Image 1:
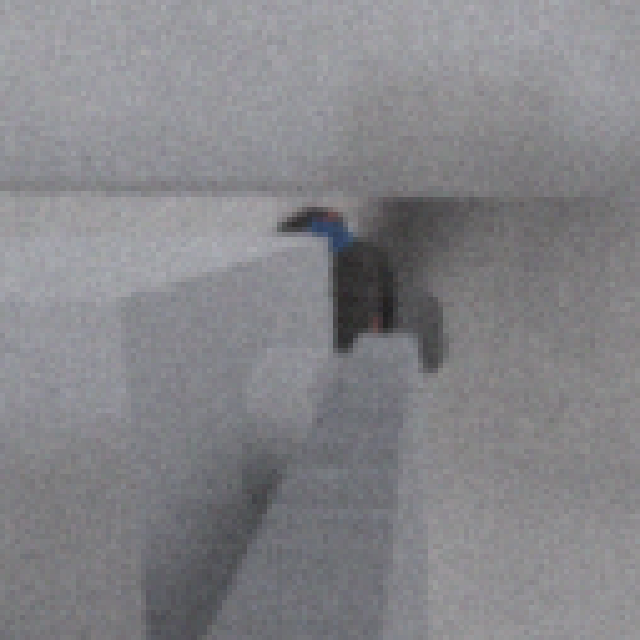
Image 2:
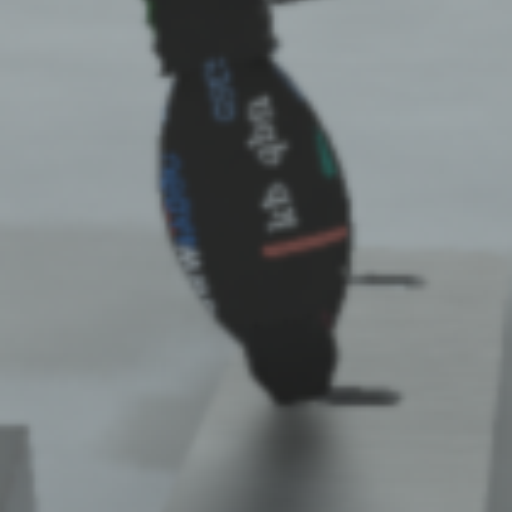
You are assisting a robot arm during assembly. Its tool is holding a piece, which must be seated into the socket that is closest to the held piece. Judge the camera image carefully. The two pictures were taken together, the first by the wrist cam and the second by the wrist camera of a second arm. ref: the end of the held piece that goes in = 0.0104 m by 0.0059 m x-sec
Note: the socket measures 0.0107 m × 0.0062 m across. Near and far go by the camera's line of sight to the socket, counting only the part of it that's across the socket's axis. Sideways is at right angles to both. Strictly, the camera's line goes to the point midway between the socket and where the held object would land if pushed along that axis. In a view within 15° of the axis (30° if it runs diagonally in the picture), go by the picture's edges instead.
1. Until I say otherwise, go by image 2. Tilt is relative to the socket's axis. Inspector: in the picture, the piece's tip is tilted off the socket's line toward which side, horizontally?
Right
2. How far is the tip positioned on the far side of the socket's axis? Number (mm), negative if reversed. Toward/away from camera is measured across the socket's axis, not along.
-3.3
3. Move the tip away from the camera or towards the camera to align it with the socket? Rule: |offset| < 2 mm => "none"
away
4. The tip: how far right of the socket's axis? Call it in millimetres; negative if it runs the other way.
-5.9
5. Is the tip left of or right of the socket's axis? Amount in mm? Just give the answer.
5.9 mm left
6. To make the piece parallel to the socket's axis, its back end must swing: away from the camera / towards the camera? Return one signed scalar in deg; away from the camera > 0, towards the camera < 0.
-1
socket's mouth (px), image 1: (416, 332)
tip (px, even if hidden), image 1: (376, 288)
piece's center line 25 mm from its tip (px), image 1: (311, 322)
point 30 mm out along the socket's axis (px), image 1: (353, 454)
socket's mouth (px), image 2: (355, 396)
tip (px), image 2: (302, 398)
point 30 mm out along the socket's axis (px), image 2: (355, 138)
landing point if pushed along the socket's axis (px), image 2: (302, 405)
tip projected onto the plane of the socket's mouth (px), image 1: (377, 286)
